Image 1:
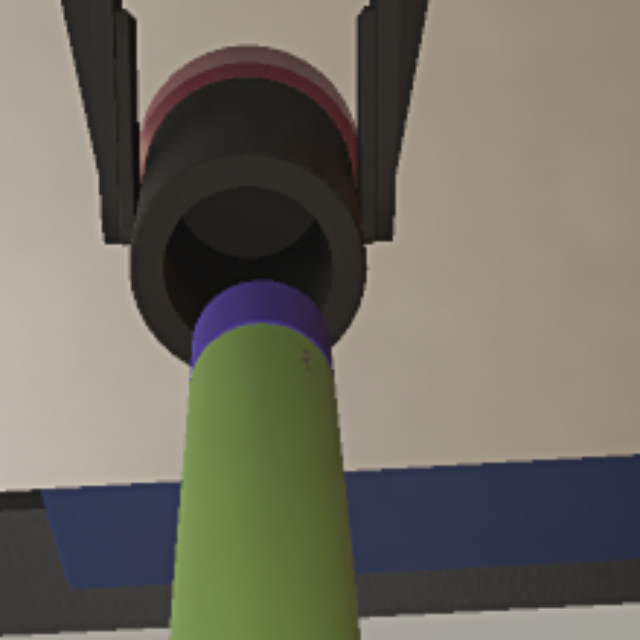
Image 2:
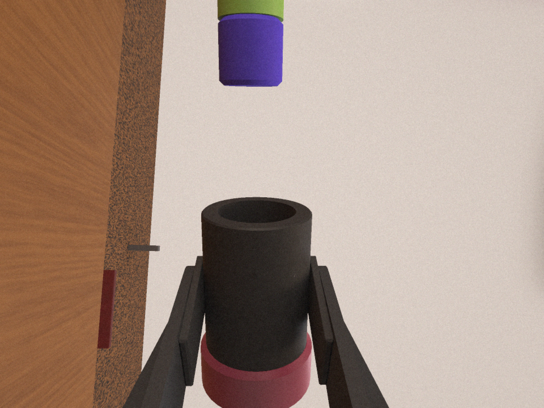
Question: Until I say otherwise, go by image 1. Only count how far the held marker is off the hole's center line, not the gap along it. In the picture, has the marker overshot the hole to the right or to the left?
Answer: It has overshot to the right.
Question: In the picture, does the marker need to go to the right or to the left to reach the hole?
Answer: It needs to go to the left.
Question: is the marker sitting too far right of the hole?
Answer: yes
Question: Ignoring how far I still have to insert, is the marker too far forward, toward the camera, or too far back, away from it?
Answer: It's too far forward.
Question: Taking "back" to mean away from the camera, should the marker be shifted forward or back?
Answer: back
